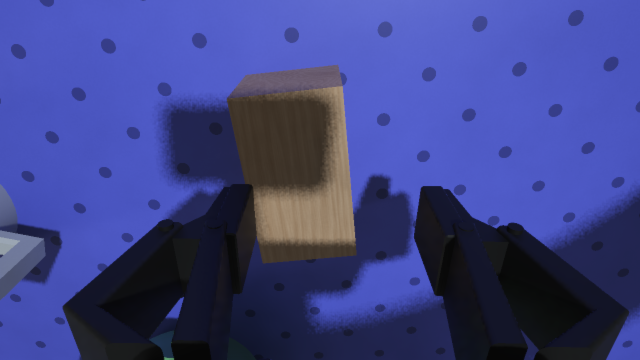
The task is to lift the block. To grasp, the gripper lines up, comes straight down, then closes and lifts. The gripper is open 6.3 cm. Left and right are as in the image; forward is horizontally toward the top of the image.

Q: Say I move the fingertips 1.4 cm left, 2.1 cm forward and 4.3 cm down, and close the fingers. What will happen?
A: It's held firmly, and lifts cleanly.
